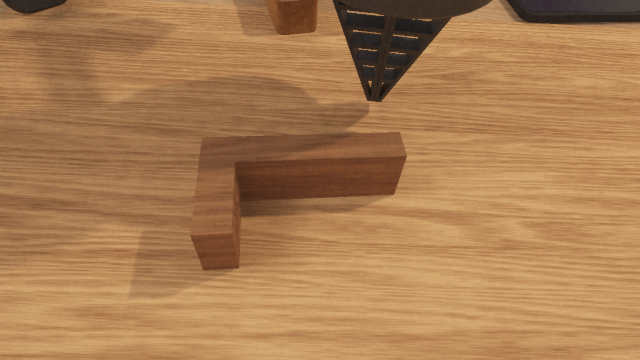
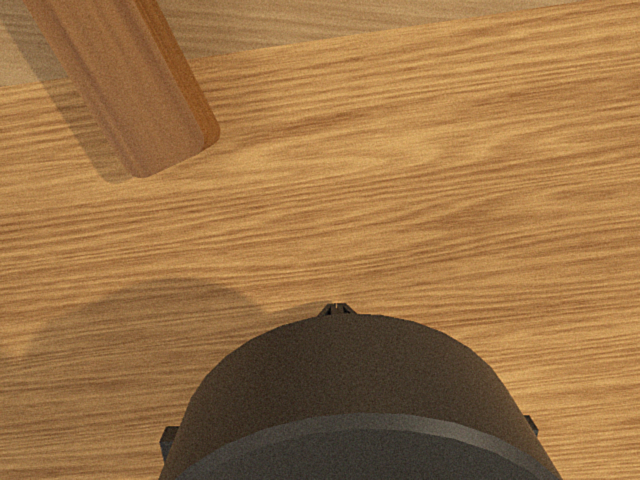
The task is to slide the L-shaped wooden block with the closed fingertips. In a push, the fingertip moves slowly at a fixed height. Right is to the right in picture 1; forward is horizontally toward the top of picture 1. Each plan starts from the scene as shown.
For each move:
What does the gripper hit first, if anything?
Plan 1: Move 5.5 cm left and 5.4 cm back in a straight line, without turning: The L-shaped wooden block
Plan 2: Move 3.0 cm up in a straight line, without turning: Nothing
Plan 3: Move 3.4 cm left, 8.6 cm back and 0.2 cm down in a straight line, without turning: The L-shaped wooden block
